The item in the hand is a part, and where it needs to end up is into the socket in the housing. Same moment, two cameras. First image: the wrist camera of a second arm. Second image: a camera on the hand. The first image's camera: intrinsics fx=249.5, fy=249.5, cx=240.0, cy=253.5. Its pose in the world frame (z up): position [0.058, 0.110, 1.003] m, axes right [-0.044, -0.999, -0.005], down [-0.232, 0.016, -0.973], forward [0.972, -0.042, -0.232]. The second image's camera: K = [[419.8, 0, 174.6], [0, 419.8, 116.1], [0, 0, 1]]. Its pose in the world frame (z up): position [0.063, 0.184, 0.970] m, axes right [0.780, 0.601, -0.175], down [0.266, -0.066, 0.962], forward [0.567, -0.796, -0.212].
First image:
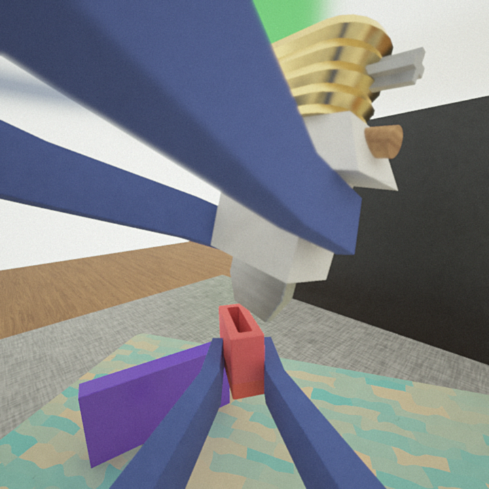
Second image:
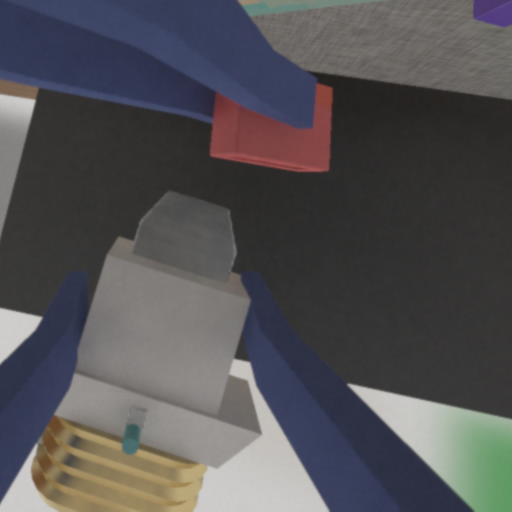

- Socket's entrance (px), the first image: [238, 318]
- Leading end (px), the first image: [251, 309]
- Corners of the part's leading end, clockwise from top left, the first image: [234, 300], [240, 299], [272, 320], [265, 322]
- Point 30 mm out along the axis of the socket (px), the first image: [235, 246]
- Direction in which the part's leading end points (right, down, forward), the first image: [-0.20, 0.96, 0.22]
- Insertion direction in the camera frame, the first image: [0.03, 0.98, 0.17]
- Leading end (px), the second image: [198, 200]
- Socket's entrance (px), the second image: [270, 163]
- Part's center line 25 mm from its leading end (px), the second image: [169, 298]
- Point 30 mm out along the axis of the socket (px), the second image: [262, 278]
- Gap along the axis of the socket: 12.0 mm
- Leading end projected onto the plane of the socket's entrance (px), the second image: [203, 152]
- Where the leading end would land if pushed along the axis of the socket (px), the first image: [252, 344]

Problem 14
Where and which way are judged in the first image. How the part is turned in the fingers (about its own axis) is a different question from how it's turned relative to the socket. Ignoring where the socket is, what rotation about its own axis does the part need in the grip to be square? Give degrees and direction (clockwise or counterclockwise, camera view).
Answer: 2° clockwise

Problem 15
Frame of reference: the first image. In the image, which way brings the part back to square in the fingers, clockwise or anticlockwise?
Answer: clockwise

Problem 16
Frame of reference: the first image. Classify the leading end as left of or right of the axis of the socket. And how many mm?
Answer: 5.0 mm right

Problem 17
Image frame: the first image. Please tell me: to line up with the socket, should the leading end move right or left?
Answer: Left

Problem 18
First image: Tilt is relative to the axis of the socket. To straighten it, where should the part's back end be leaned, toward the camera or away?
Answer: It should be leaned away from the camera.

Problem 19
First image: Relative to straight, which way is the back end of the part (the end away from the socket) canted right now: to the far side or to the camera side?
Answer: Camera side

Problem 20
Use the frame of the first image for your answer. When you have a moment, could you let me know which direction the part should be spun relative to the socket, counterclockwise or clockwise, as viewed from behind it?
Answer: Clockwise

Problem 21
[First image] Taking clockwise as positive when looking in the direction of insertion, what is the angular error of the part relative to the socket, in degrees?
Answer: -27°

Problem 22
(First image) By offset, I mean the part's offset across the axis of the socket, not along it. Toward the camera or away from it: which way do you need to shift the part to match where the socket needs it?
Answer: Away

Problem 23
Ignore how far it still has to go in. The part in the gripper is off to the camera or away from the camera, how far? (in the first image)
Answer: To the camera, 20.7 mm.

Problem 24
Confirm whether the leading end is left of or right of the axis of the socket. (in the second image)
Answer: Left

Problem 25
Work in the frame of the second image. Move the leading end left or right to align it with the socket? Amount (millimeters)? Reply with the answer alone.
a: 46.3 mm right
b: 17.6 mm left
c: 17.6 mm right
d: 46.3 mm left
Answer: c
